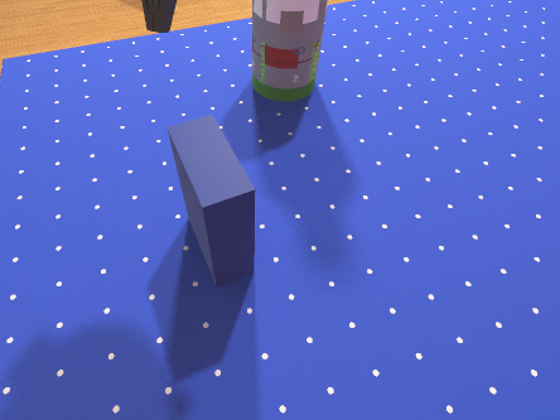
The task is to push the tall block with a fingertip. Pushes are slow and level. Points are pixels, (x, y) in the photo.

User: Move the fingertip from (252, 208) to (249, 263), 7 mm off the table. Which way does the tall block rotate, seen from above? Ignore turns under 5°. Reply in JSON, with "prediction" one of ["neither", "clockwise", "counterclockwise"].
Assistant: {"prediction": "clockwise"}
